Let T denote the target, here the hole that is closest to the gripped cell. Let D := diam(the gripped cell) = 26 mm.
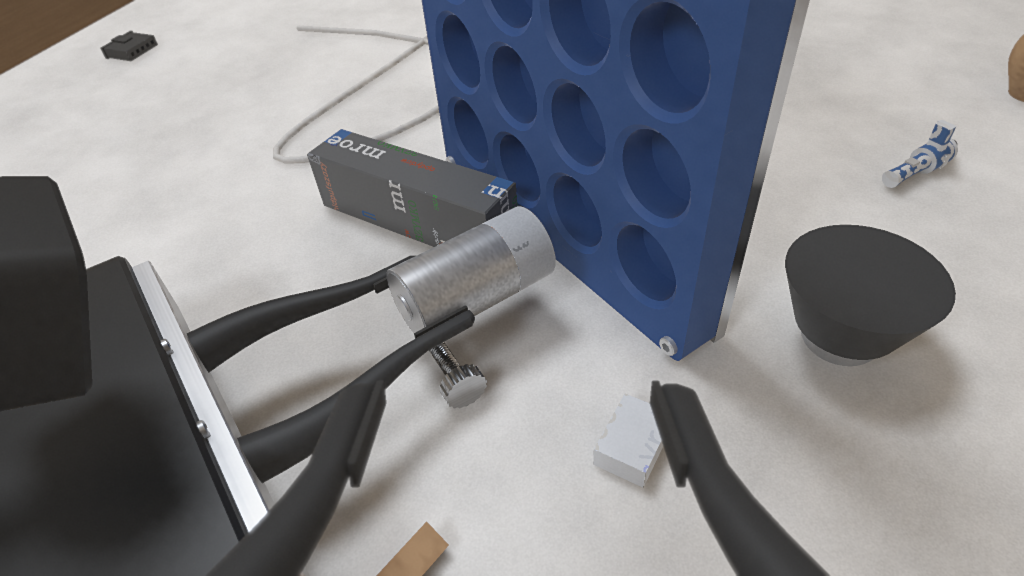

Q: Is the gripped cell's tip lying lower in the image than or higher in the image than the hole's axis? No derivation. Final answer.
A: lower

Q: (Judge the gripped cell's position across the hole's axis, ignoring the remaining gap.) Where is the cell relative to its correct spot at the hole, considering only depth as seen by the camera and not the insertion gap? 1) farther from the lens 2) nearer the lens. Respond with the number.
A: 1

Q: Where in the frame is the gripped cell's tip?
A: (533, 240)

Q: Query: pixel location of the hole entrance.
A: (572, 214)

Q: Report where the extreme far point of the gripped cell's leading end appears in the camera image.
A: (519, 247)

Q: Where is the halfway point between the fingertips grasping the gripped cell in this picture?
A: (445, 286)

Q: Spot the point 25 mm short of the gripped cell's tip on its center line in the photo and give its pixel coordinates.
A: (472, 272)

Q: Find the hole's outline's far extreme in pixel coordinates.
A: (556, 222)

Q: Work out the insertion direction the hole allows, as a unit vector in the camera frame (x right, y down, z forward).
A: [0.81, -0.45, 0.38]

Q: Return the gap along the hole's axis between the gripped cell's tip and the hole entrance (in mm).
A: 17.7

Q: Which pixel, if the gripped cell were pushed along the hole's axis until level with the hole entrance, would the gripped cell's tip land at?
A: (573, 220)
